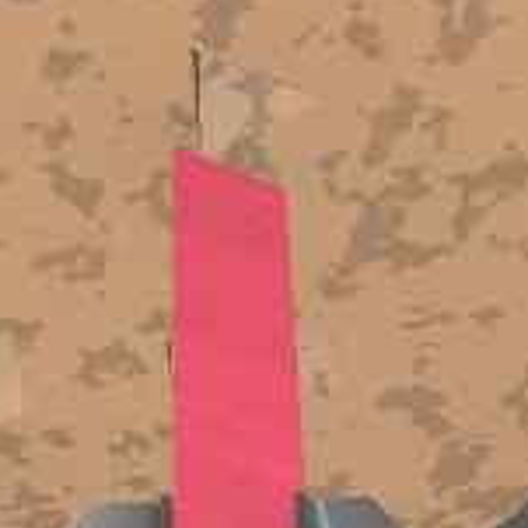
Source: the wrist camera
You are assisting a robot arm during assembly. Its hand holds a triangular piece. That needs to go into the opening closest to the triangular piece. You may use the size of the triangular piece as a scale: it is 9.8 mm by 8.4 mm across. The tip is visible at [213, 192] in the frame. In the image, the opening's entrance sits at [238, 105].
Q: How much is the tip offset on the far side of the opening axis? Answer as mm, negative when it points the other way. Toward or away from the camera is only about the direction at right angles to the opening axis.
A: 3.2

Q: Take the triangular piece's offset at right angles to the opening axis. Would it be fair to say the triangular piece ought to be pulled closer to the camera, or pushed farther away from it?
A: pulled

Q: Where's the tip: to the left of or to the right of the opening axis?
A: Left

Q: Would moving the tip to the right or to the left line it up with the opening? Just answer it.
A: Right

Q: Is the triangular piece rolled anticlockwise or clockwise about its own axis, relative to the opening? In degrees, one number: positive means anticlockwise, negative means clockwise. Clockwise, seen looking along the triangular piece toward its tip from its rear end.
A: -1

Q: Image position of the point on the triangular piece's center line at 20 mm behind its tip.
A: [217, 387]

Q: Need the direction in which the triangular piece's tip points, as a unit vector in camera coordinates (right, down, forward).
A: [0.01, -0.65, 0.76]

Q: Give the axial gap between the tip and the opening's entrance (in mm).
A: 6.4 mm

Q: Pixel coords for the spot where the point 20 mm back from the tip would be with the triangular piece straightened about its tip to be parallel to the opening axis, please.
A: [218, 388]

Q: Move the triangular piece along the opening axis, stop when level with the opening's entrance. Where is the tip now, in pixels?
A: [211, 137]

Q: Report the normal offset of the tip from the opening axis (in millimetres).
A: 3.9 mm
